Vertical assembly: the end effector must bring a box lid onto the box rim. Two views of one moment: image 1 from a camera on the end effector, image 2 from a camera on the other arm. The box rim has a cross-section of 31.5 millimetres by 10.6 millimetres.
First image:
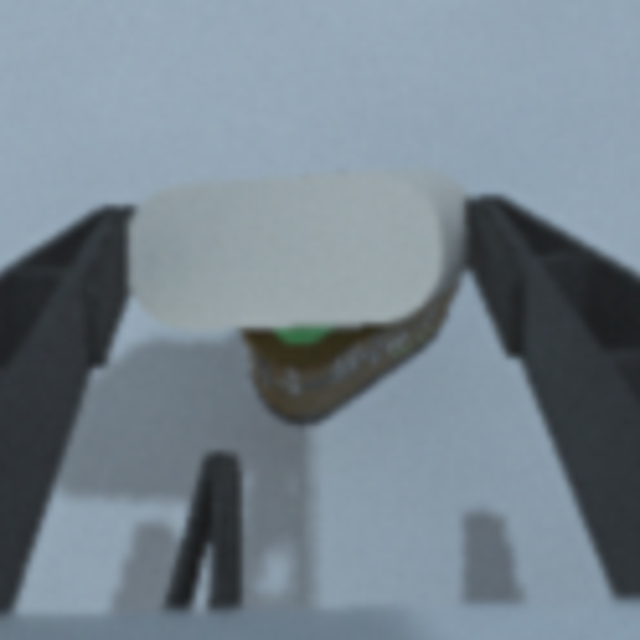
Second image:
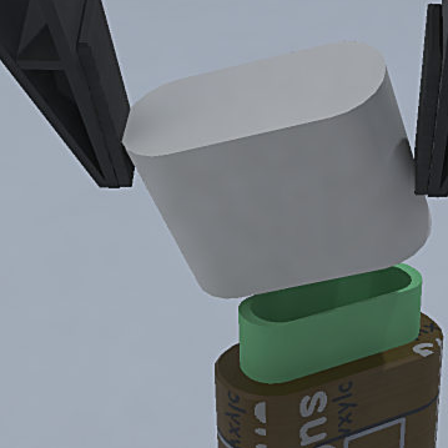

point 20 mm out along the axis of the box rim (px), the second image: [334, 174]
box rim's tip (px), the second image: [332, 292]
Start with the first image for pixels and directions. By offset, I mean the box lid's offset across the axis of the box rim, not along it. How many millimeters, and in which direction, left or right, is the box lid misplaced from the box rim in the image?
3 mm, left
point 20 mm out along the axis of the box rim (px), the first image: [367, 208]
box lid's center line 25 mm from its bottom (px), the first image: [287, 248]
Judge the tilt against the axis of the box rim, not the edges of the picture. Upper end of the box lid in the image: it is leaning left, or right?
left
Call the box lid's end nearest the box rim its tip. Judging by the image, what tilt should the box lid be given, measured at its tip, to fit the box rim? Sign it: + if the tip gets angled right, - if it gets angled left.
-15.5°
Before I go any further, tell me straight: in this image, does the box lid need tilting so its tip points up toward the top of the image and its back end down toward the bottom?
No
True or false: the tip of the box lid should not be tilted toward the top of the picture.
True
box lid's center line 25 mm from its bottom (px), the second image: [260, 120]
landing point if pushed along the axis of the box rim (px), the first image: [339, 250]
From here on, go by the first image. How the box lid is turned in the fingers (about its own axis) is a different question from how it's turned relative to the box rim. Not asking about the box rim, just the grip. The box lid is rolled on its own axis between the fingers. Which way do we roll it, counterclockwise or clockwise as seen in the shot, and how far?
Clockwise, 2.6°
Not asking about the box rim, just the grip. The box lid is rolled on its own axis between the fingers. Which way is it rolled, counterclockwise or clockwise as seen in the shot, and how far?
Counterclockwise, 2.6°
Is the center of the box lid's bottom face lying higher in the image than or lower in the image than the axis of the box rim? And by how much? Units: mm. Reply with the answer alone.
0 mm
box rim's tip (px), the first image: [362, 248]
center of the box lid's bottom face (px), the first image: [340, 234]
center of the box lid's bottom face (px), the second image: [312, 245]
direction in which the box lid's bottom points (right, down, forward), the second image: [0.26, 0.67, 0.70]
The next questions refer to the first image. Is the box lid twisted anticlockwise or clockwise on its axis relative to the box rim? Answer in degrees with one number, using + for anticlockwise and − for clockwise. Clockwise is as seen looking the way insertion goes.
-32.9
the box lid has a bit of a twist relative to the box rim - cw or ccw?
cw
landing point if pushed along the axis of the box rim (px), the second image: [312, 292]
